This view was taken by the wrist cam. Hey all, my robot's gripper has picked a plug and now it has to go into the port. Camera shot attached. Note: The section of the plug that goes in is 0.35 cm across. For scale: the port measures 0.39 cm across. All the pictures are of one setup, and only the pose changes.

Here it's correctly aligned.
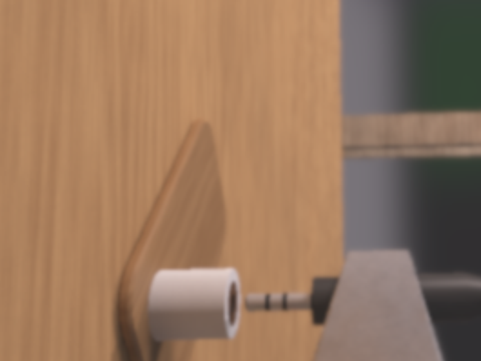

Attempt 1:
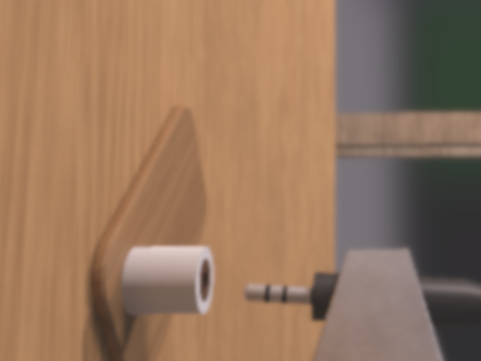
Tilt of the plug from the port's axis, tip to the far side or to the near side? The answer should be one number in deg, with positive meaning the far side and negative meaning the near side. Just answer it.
-1.3
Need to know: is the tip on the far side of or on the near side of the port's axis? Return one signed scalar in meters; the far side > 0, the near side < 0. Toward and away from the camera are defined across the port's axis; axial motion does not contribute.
-0.0049
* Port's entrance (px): (205, 279)
